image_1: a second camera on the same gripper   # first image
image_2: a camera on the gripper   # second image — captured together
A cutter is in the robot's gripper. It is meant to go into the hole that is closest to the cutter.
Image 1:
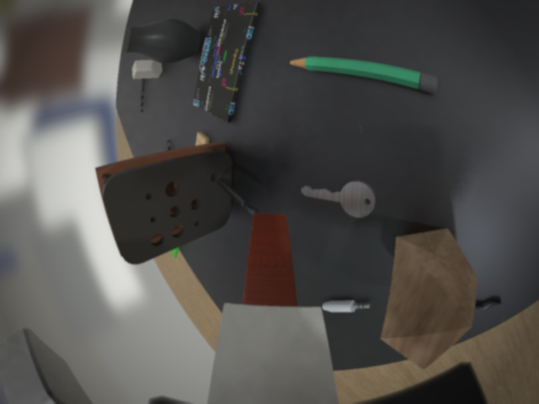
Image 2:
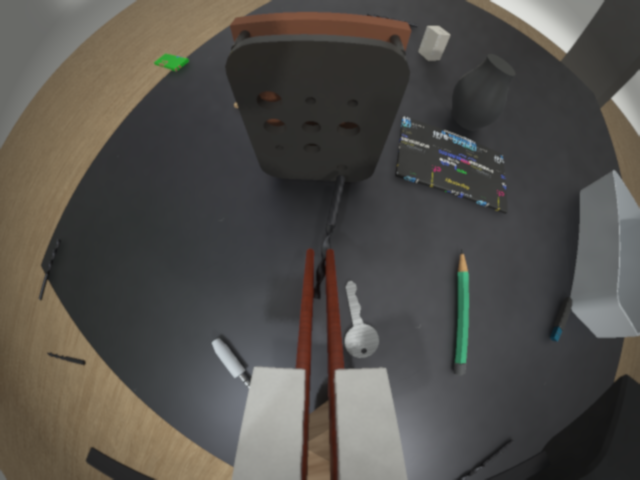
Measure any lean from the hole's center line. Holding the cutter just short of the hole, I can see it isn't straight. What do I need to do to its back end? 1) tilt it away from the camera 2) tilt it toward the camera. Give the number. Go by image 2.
1

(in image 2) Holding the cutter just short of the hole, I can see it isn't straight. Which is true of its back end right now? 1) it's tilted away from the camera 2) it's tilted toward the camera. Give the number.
2

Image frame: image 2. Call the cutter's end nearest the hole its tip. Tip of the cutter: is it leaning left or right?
Right.

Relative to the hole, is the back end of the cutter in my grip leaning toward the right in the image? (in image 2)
No

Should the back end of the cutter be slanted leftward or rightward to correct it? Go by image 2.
It should be slanted rightward.
